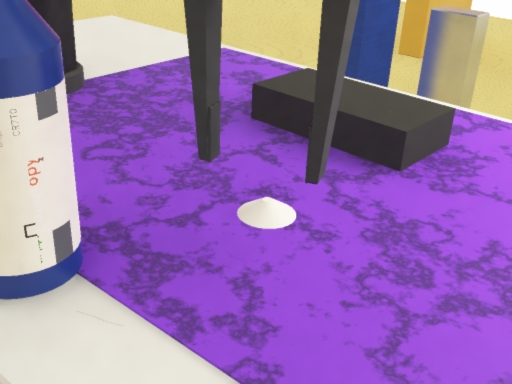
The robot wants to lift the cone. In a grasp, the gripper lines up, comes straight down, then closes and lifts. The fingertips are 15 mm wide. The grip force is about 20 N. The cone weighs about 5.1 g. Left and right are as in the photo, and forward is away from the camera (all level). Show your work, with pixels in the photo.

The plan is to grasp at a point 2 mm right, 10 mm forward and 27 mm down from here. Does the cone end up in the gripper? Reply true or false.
Open fingertips: (217, 189) and (306, 209)
Their height above the table: 16 mm
Way in: clear.
Between the pads: nothing. They close 6 mm short of it.
Answer: false
